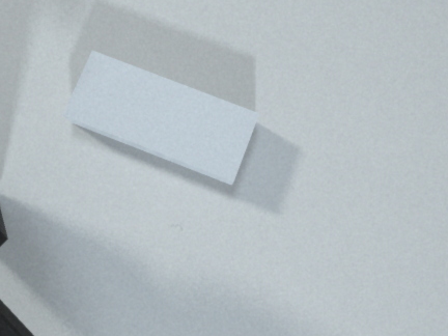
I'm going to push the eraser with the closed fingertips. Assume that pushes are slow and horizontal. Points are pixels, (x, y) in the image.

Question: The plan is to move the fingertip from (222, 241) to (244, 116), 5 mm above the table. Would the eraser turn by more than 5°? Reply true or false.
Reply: true
